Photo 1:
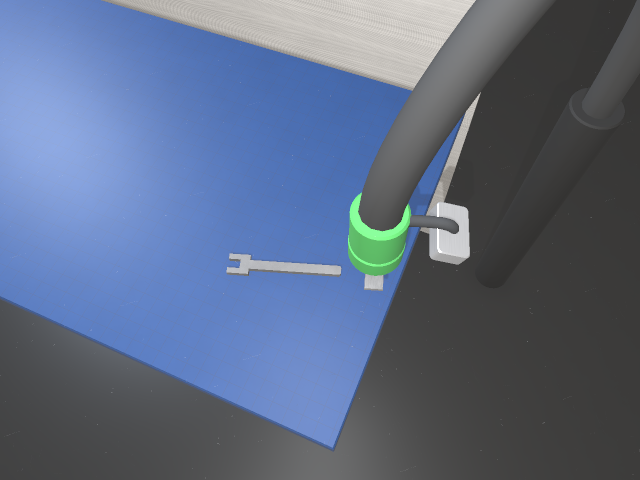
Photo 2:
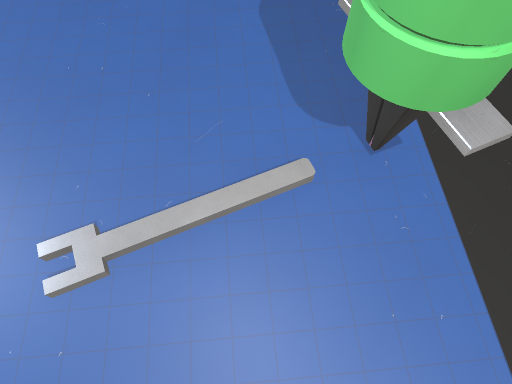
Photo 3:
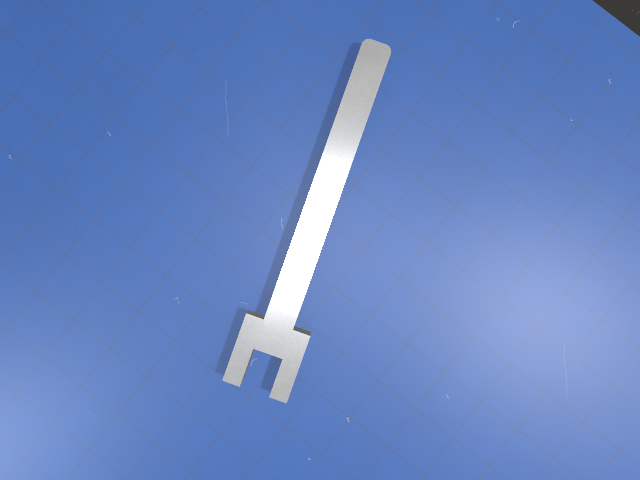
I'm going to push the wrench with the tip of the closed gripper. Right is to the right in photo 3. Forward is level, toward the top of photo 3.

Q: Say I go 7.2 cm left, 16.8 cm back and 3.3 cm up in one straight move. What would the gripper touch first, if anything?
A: Nothing
